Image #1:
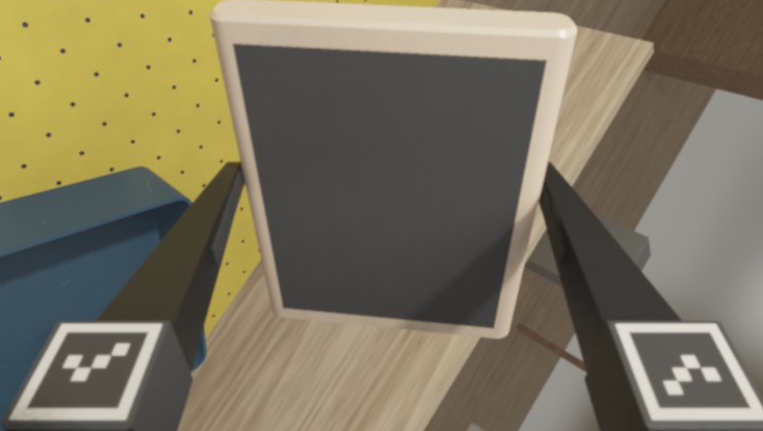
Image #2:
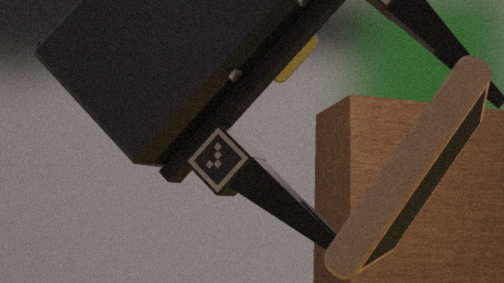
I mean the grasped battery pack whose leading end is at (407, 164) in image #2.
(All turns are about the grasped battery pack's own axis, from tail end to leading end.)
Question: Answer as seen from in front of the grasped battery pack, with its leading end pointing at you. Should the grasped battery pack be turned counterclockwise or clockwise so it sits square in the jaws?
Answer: clockwise
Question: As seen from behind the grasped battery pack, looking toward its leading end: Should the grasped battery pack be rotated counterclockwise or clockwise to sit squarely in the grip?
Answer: counterclockwise
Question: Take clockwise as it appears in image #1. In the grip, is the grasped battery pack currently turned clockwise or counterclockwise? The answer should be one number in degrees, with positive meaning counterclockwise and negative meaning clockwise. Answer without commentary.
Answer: -7
